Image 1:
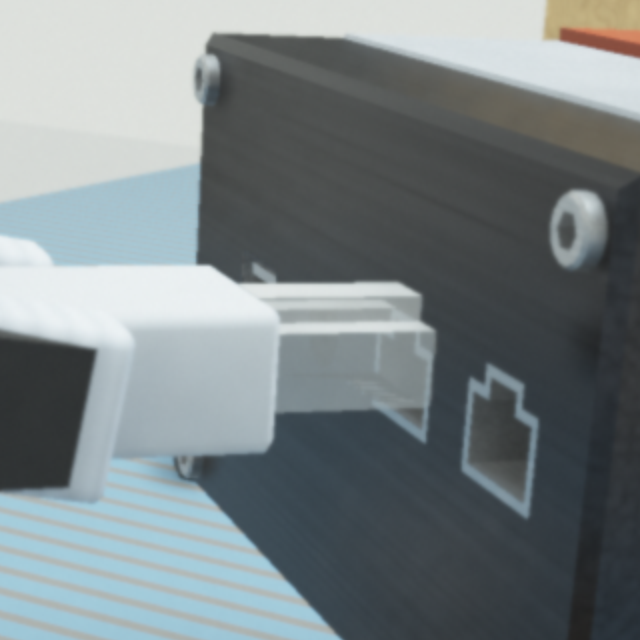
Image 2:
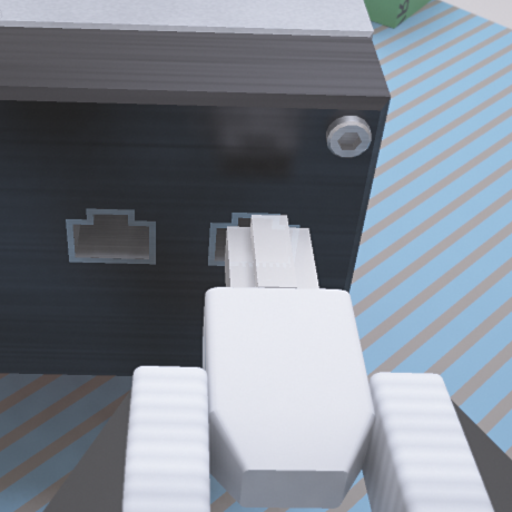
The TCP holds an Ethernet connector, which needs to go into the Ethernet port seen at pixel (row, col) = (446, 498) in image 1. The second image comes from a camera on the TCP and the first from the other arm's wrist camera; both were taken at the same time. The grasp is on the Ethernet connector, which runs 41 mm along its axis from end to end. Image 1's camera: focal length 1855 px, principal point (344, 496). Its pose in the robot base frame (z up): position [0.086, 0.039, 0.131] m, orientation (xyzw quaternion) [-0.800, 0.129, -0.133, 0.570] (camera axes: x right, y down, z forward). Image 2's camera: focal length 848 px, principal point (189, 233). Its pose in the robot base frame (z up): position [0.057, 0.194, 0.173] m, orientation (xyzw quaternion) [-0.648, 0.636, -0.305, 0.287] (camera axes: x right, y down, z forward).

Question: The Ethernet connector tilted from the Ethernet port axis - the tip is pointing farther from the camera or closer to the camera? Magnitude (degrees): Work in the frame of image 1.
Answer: 1° farther

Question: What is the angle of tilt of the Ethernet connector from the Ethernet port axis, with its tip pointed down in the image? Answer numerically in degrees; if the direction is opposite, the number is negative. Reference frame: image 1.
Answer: 0

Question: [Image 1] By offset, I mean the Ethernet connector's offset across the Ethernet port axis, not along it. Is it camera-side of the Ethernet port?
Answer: Yes.

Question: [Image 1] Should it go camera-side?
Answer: No.

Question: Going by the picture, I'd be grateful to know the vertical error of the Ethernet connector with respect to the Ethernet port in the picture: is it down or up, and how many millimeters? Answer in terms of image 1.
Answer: Up, 8.6 mm
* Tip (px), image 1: (406, 352)
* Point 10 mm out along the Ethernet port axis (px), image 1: (396, 451)
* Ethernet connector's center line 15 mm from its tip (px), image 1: (241, 355)
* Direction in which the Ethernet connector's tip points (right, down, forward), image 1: [0.93, -0.05, 0.37]
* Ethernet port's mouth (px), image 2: (252, 245)
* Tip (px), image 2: (265, 243)
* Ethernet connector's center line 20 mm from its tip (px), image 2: (277, 347)
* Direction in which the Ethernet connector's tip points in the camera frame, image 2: [0.00, -0.64, 0.77]
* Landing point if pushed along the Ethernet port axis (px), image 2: (261, 200)
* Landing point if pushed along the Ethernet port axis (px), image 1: (511, 349)
